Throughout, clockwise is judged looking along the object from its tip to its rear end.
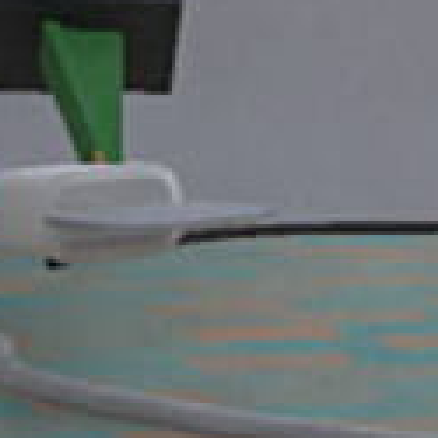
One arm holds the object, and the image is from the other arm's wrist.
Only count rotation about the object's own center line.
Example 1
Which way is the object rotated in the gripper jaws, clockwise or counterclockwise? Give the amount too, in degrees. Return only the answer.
counterclockwise, 6.7 deg
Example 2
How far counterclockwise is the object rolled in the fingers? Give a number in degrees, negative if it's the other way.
6.7
